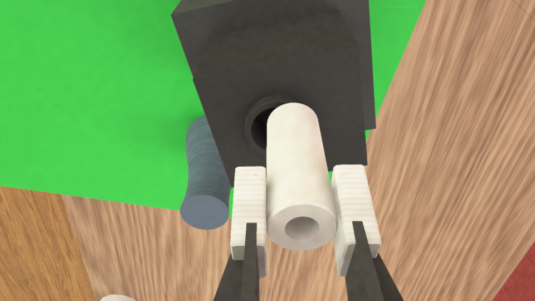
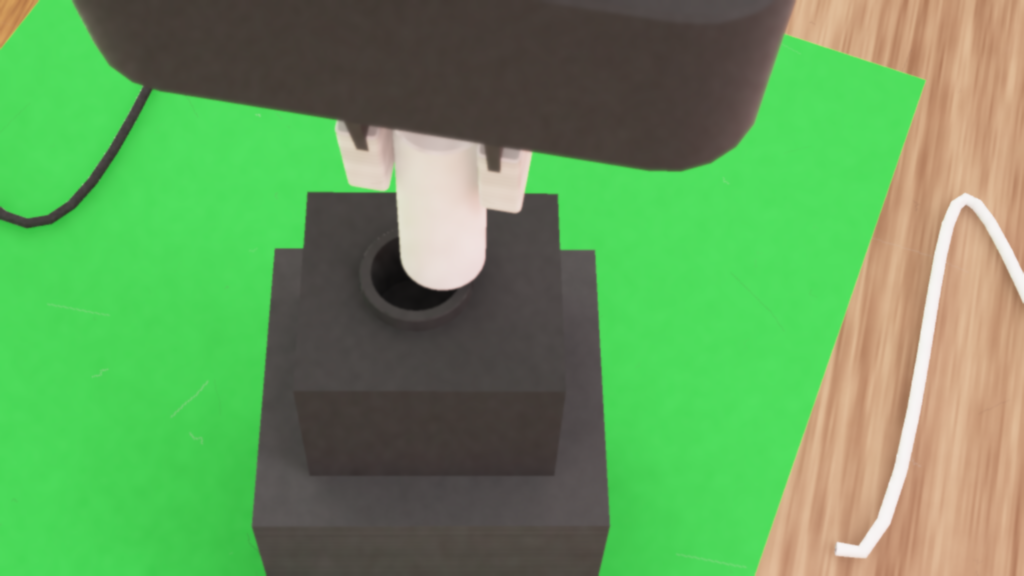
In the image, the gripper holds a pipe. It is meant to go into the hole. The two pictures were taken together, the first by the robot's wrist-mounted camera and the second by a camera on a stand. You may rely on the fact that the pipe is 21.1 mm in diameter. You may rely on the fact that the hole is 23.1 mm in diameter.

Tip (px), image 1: [292, 125]
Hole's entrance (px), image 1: [278, 130]
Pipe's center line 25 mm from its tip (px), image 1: [296, 163]
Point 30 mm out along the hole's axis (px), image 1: [280, 176]
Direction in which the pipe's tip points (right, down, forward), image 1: [0.00, -0.59, 0.81]
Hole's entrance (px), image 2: [416, 271]
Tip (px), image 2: [443, 253]
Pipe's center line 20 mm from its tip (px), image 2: [442, 208]
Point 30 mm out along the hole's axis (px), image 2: [413, 202]
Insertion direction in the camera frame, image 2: [-0.03, 0.53, 0.85]
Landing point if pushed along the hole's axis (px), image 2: [443, 260]
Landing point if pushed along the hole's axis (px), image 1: [292, 121]

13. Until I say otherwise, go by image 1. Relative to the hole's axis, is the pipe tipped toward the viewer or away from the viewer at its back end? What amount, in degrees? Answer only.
0°

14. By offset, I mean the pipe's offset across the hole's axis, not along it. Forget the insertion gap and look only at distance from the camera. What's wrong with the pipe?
Too close to the camera.

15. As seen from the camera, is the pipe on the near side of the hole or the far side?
near
